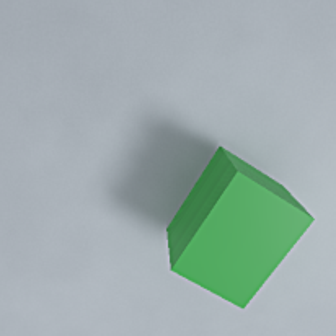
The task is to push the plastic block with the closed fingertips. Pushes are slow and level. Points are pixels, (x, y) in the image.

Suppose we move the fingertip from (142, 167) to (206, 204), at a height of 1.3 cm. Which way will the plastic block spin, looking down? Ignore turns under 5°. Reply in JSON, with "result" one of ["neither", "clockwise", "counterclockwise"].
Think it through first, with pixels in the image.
In the image, it goes mostly right.
The center of mass is at (231, 224). Projected to the push's height, it's at (228, 217).
The push's line passes through the center of mass.
Pushing right, through the center of mass, slides it with almost no turn.
Answer: {"result": "neither"}
